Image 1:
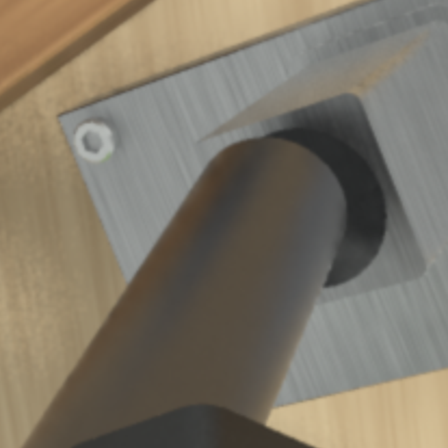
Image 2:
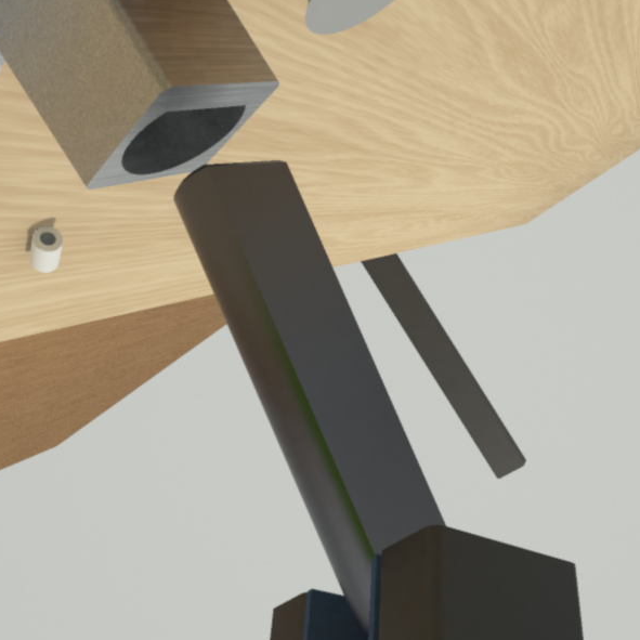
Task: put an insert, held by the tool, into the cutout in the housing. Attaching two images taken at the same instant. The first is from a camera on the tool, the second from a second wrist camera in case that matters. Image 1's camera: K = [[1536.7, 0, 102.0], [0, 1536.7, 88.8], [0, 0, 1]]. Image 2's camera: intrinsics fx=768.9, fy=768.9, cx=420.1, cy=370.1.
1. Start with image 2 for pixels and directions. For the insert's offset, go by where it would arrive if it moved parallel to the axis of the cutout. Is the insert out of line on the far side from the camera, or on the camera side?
On the far side from the camera, 2.1 mm.
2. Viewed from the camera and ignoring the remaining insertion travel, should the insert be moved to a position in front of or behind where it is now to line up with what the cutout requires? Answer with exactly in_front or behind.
in_front
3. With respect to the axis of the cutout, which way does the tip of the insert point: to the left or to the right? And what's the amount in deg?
right, 9 deg
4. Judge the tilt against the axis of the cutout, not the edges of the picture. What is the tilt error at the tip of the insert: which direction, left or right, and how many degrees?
Right, 9°
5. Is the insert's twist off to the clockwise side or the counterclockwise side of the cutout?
counterclockwise
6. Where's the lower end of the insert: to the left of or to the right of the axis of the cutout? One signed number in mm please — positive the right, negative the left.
2.0
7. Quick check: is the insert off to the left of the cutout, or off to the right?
It's off to the right.
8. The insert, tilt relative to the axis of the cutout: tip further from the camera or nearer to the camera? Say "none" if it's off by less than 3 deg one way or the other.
further
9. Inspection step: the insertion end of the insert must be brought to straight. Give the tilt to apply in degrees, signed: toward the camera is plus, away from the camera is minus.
4°
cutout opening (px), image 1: (304, 209)
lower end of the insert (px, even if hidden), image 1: (271, 205)
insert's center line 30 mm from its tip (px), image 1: (200, 340)
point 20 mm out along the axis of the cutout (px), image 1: (241, 268)
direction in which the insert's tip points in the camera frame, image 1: [0.32, -0.35, 0.88]
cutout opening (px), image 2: (185, 134)
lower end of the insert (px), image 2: (229, 176)
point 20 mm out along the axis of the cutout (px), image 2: (264, 258)
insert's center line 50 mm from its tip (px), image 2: (371, 504)
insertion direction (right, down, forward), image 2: [-0.53, -0.85, -0.03]
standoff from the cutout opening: 7.3 mm
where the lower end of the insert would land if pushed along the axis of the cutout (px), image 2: (201, 132)
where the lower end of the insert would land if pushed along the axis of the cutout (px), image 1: (293, 186)
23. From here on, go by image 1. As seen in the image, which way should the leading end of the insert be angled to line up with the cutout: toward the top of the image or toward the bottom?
bottom
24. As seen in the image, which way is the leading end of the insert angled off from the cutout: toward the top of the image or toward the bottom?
top
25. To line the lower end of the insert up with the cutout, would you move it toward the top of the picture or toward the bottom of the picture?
down
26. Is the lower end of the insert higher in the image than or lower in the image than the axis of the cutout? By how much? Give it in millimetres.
higher, 2.5 mm
